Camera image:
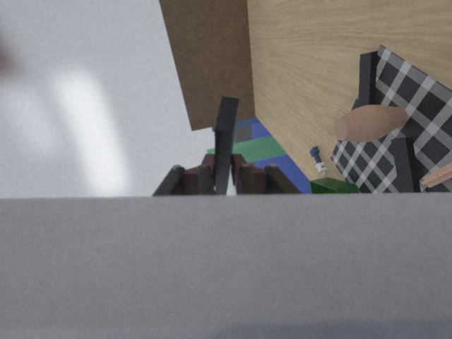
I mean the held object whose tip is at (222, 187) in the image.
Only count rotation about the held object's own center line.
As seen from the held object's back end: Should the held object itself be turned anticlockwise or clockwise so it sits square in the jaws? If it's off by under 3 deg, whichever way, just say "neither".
anticlockwise
